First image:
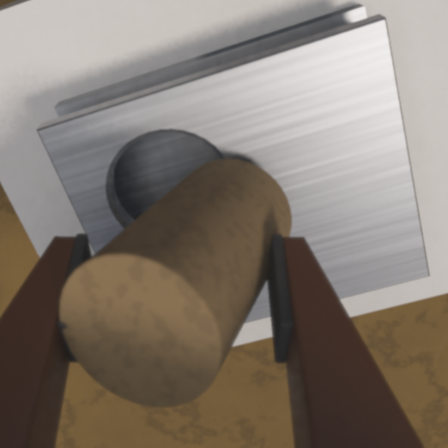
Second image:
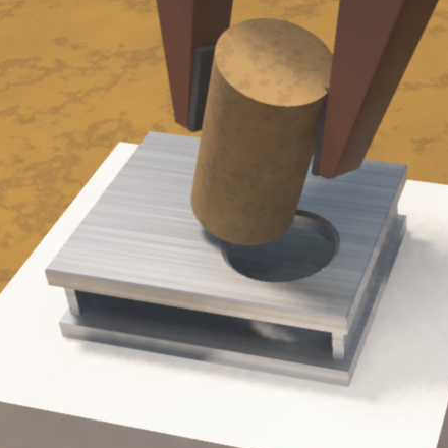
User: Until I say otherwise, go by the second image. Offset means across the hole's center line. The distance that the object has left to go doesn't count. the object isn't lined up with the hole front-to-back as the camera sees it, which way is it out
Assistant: back, away from the camera
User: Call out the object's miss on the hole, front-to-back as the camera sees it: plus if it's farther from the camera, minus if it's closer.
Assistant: +12.9 mm
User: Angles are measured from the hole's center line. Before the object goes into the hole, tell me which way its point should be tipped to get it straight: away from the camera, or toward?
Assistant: Toward
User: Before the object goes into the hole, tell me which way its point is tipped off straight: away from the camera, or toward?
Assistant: Away
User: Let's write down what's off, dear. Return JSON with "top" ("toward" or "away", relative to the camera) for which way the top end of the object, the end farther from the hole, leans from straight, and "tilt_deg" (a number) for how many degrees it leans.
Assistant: {"top": "toward", "tilt_deg": 16}
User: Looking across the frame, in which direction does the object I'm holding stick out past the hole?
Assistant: To the left.
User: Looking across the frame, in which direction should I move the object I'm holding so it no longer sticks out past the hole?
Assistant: To the right.
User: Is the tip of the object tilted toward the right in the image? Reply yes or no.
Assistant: no
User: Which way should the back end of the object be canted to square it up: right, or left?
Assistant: It should be canted left.
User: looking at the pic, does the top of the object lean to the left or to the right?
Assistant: right
